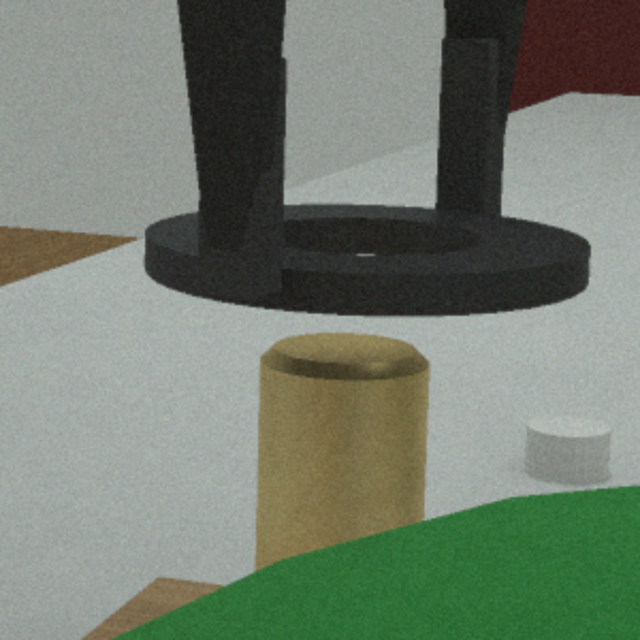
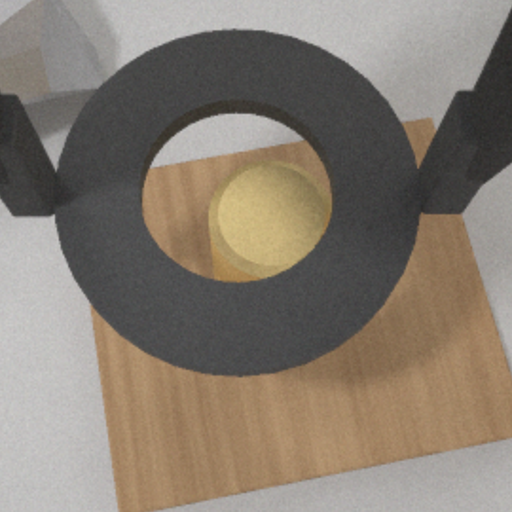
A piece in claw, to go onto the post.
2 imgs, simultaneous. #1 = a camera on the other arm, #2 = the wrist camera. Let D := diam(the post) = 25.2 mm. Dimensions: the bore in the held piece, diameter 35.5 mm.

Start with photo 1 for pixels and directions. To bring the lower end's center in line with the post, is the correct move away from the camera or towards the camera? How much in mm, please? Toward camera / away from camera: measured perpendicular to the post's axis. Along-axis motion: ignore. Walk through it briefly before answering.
Photo 1: lower end at [365, 273], post at [345, 347]
Photo 2: lower end at [237, 198], post at [271, 214]
Let g be the gap along the axis, d the offset away from photo 1's camera, and s the offset to the right in photo 1
s ≈ 2.7 mm
In photo 1 it looks 11.2 mm out along the axis: 0.98 g + 0.21 d = 11.2
In photo 2 it looks -6.7 mm across the axis (right is positive): -0.83 d - 0.55 s = -6.7
Solving: g = 10.1 mm, d = 6.3 mm
Answer: towards, 6.3 mm
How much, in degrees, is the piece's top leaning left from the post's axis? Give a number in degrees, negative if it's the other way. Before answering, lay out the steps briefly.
Lower end at [365, 273]
10 mm back along its center line: [367, 207]
If it were straight, that would be at [367, 207]
The difference has a component of 0.0 px left
At about 6.71 px/mm, that's 0.0 / 6.71 = 0.0 mm
Its top leans asin(0.0 / 10) = 0° that way
Answer: 0
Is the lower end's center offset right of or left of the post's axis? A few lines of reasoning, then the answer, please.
Lower end at [365, 273], post at [345, 347]
Gap along the axis ≈ 10.1 mm
Pushed straight on, it lands at [363, 339]
Its miss has a component of 17.9 px right
Scale that way ≈ 6.69 px/mm
Offset = 17.9 / 6.69 = 2.7 mm
Answer: right
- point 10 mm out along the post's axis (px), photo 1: [347, 281]
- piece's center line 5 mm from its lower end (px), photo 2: [236, 188]
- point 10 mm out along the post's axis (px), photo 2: [273, 196]
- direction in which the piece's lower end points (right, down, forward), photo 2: [0.01, 0.36, 0.93]
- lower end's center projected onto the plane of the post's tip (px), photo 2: [237, 216]
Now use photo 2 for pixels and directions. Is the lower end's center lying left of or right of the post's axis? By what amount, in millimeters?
left, 6.8 mm
